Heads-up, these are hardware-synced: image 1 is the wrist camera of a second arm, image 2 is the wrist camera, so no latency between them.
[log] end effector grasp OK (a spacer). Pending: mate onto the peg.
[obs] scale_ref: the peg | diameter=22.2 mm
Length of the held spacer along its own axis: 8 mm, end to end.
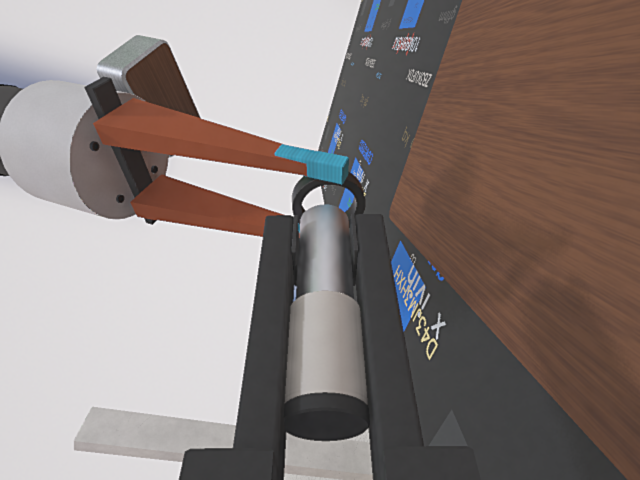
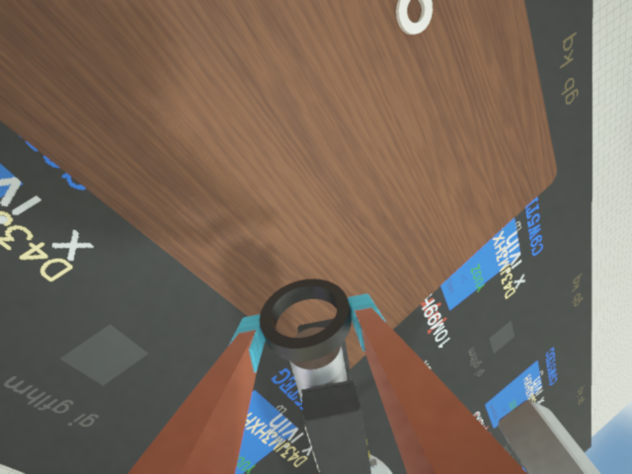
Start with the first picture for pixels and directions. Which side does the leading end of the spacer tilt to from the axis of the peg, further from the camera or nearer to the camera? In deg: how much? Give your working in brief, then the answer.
Leading end at (329, 207)
10 mm back along its center line: (327, 195)
If it were straight, that would be at (328, 194)
The difference has a component of 0.5 px further from the camera
At about 1.58 px/mm, that's 0.5 / 1.58 = 0.3 mm
Its rear end leans asin(0.3 / 10) = 2° that way, so its leading end points nearer to the camera
Answer: 2° nearer

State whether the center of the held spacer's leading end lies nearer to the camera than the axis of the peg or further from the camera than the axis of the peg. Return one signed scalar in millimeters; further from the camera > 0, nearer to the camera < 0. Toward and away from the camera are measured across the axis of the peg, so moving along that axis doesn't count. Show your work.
The first picture: leading end at (329, 207), peg at (324, 222)
The second picture: leading end at (307, 323), peg at (314, 346)
Let g be the gap along the axis, d the offset away from the first picture's camera, and s the offset to the right in the first picture
s ≈ 2.2 mm
In the first picture it looks 7.3 mm out along the axis: 0.68 g - 0.73 d + 0.01 s = 7.3
In the second picture it looks -0.3 mm across the axis (right is positive): -1.0 d + 0.09 s = -0.3
Solving: g = 11.2 mm, d = 0.5 mm
Answer: 0.5

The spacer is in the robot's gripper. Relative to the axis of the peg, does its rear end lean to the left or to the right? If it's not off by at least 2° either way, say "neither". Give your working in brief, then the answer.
Leading end at (329, 207)
10 mm back along its center line: (327, 195)
If it were straight, that would be at (328, 194)
The difference has a component of 1.8 px to the left
At about 2.01 px/mm, that's 1.8 / 2.01 = 0.9 mm
Its rear end leans asin(0.9 / 10) = 5° that way, so its leading end points to the right
Answer: Left

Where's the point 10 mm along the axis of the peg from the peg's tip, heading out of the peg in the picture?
(324, 208)

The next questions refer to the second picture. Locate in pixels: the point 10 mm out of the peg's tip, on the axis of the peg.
(309, 329)

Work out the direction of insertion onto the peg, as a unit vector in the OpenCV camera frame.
[0.16, 0.87, 0.47]

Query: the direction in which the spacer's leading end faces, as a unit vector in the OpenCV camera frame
[0.18, 0.81, 0.55]

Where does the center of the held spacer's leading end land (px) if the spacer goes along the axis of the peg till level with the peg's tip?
(312, 343)

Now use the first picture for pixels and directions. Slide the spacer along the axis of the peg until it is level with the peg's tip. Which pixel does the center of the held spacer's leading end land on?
(329, 223)

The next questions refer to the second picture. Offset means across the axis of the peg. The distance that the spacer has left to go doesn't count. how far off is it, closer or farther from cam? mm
farther, 2.3 mm

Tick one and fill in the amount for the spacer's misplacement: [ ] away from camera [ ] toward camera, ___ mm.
Away from camera, 2.3 mm
